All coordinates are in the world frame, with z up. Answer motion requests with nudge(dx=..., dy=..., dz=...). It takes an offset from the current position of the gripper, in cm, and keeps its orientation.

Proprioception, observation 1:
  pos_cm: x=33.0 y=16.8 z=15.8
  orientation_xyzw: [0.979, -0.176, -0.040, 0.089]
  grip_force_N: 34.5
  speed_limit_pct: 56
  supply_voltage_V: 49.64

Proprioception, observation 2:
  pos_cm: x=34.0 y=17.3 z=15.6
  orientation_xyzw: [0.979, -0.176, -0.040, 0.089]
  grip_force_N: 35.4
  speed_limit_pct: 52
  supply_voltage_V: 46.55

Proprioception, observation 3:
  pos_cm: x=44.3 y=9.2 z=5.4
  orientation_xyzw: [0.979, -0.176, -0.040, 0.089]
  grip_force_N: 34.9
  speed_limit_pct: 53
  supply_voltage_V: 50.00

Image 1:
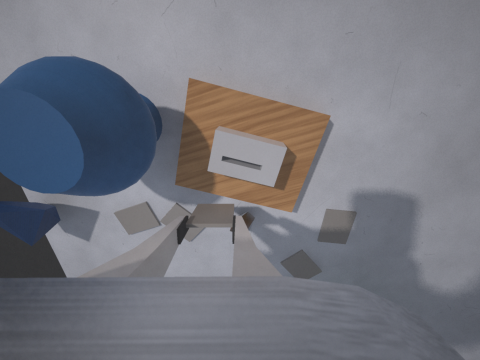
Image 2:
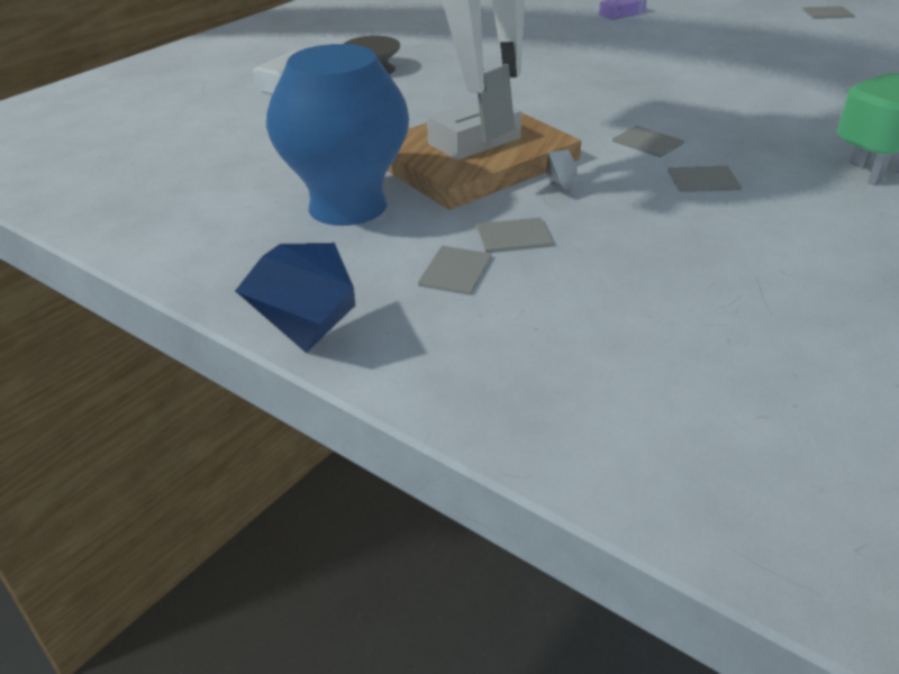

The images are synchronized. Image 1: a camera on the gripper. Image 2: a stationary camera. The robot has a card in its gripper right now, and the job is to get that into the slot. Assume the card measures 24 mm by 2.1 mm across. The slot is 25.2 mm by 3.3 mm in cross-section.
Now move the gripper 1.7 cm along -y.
nudge(dx=0.0, dy=-1.7, dz=0.0)
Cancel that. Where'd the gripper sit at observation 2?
x=34.0 y=17.3 z=15.6
